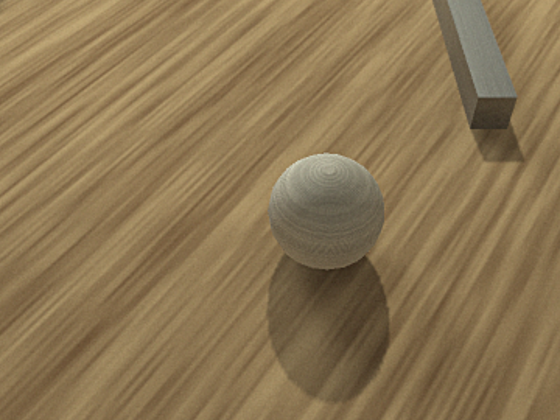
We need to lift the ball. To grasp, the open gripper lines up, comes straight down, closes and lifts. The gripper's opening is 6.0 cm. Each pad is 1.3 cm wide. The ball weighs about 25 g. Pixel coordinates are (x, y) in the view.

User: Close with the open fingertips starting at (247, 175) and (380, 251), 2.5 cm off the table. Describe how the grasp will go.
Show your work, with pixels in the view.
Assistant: Way in: clear.
The fingers overlap it by 1.8 cm from their tips.
Width at the pads: 4.0 cm
Once gripped, the pads press on it about 10° from head-on.
Weight: about 25 g
Center of mass: (326, 211), 0.6 cm horizontally from the middle of where it's gripped
The pads can hold that.
Answer: It's held firmly, and lifts cleanly.
